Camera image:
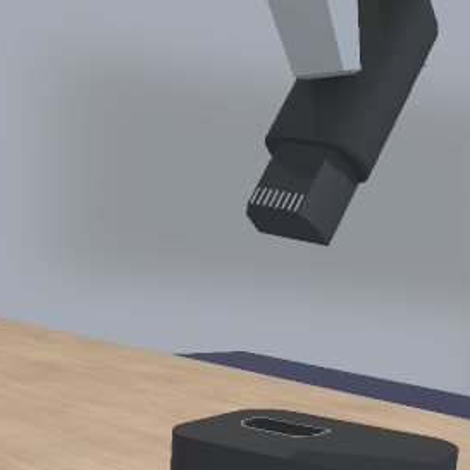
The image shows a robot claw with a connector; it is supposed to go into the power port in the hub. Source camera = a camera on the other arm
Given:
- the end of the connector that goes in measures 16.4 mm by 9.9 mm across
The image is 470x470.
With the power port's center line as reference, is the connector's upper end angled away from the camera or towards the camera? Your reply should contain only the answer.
Away
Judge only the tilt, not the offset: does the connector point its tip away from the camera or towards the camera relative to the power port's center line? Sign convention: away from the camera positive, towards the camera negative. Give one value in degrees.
-24
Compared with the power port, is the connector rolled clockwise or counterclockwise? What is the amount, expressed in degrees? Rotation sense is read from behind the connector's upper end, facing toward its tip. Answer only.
Clockwise, 2 degrees
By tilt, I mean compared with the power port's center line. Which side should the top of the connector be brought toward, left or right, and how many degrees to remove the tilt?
Left, 21°
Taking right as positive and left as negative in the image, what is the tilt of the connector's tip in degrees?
-21°
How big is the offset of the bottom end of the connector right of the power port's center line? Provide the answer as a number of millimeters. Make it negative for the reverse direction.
-3
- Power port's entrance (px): [281, 427]
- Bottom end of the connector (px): [282, 224]
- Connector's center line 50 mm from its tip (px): [385, 21]
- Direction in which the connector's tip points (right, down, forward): [-0.41, 0.88, -0.23]
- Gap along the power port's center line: 40 mm
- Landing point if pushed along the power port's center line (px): [266, 431]
